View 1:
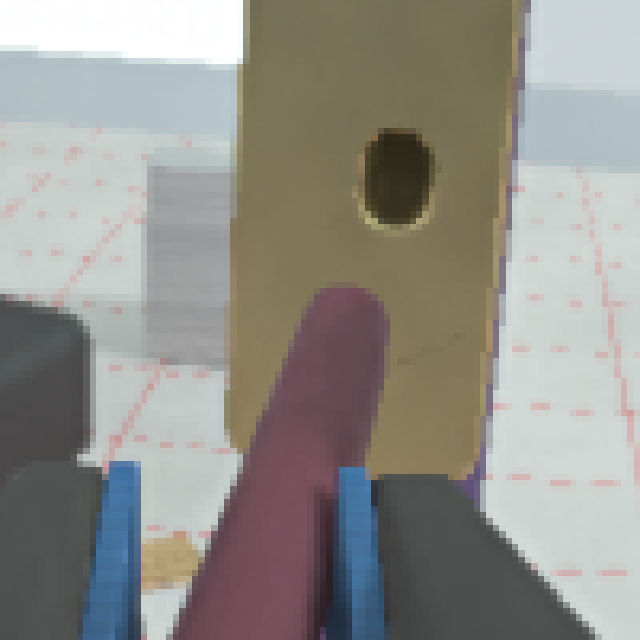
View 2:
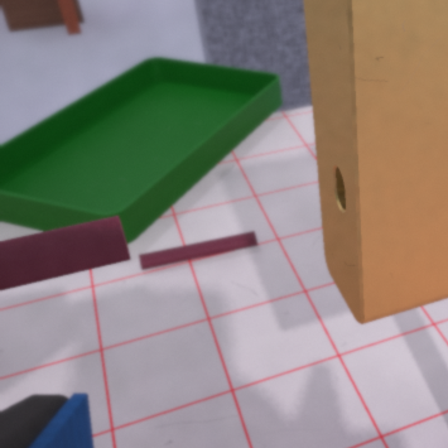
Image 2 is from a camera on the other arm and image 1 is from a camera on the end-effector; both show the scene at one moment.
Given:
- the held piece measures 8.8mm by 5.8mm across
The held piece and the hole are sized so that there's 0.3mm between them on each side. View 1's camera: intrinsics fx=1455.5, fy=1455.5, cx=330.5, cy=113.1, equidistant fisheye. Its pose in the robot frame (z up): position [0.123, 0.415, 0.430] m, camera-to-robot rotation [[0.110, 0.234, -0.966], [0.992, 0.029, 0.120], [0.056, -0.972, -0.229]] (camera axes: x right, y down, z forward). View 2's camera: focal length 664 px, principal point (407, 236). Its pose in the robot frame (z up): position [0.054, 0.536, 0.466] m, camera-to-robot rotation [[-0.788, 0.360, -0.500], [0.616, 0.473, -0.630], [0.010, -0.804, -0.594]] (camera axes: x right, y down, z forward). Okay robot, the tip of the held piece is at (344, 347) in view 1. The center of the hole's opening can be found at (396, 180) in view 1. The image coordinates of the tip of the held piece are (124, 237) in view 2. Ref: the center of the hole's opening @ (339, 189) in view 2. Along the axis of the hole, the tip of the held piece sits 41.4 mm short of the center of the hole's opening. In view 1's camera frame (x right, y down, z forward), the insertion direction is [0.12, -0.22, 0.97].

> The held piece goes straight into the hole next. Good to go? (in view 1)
Yes. It's lined up and straight, so guide it straight in.
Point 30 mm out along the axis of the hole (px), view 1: (363, 289)
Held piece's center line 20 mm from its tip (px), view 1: (300, 486)
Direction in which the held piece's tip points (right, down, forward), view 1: [0.13, -0.22, 0.97]
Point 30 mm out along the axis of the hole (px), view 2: (188, 223)
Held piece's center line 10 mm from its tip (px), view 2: (65, 251)
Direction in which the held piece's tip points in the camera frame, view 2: [0.91, -0.24, 0.34]
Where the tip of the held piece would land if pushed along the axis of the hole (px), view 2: (339, 189)
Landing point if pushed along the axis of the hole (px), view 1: (396, 180)
